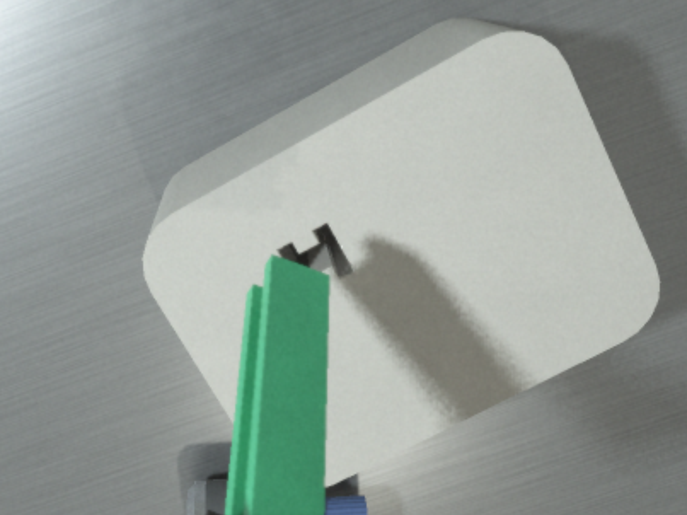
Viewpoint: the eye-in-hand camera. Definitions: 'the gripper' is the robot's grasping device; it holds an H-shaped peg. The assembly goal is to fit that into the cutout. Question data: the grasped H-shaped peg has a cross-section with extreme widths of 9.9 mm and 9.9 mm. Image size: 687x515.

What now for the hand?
Swing the H-shaped peg's tail end 9 degrees right and 27 degrees to the near side, pivoting on its leading end. Twist it 36 degrees clockwise, as seen from its tail end. Shift the H-shaped peg 5.3 mm right and 4.6 mm to the far side. Then guide it straight in.
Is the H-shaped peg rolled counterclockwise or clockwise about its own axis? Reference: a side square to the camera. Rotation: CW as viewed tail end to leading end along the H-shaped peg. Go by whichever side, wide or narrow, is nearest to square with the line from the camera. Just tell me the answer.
clockwise
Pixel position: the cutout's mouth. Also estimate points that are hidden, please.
[315, 260]
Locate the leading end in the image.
[287, 282]
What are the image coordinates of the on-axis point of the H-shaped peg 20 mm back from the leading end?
[281, 382]
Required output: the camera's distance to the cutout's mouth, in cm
18.3 cm
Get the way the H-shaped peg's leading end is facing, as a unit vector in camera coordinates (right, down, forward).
[0.07, -0.75, 0.66]
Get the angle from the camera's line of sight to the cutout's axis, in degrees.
17
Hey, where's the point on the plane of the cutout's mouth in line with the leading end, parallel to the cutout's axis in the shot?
[282, 241]
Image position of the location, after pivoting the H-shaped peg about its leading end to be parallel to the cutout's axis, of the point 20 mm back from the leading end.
[293, 326]
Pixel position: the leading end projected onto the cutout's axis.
[326, 303]
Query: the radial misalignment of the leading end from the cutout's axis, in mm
7.1
